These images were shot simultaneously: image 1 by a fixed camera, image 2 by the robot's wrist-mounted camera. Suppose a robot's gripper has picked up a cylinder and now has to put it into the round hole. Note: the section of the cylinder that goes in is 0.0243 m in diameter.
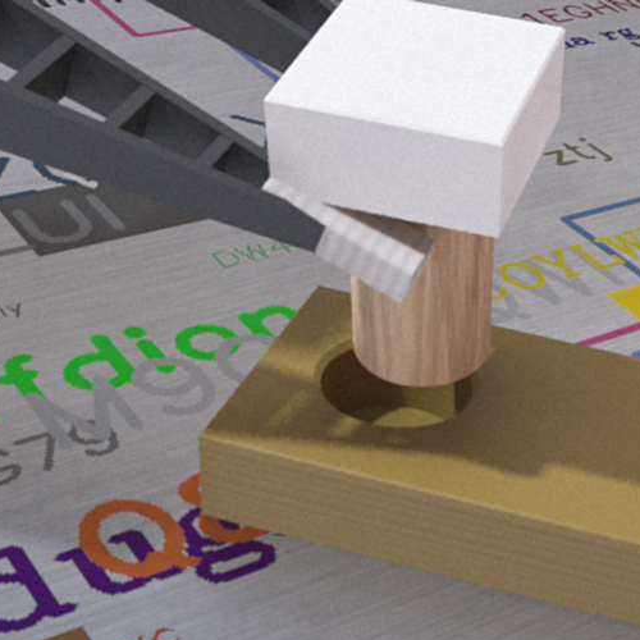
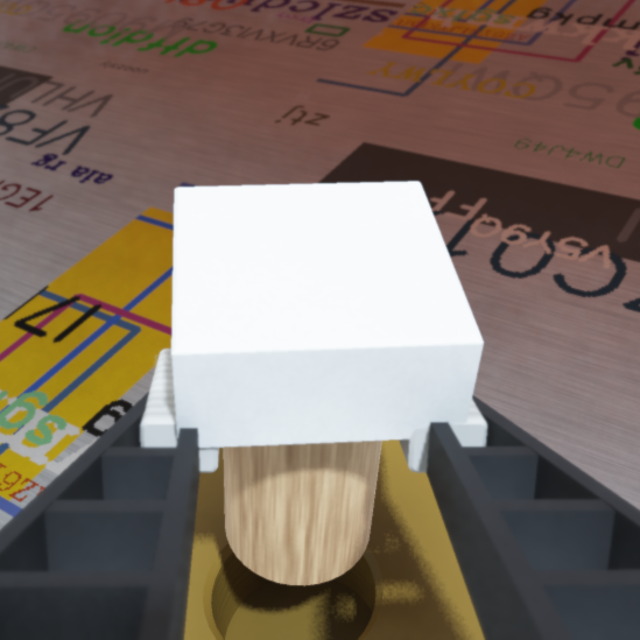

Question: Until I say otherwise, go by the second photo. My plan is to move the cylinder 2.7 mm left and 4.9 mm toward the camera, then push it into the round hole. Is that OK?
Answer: Not yet. Swing the cylinder's rear end 8 degrees left, pivoting on its tip. Then make that move, and guide it straight in.
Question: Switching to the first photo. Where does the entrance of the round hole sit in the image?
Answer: (397, 378)
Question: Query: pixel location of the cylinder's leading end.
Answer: (422, 341)
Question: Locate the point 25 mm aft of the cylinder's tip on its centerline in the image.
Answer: (421, 224)
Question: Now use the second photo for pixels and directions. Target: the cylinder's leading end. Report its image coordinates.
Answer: (297, 522)
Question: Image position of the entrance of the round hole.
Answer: (292, 588)
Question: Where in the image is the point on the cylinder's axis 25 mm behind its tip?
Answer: (303, 417)
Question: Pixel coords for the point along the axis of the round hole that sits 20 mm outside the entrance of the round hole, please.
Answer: (279, 512)
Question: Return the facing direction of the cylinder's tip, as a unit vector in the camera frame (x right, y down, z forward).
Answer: [-0.01, 0.79, 0.61]
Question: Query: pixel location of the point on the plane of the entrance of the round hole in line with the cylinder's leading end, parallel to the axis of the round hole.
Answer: (303, 561)
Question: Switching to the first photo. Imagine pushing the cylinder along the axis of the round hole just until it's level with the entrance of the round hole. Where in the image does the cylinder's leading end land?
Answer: (418, 391)
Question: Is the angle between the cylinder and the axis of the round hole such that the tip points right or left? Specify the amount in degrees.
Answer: 3 degrees right
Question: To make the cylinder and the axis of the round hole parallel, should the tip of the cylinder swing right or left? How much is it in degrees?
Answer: 3 degrees left
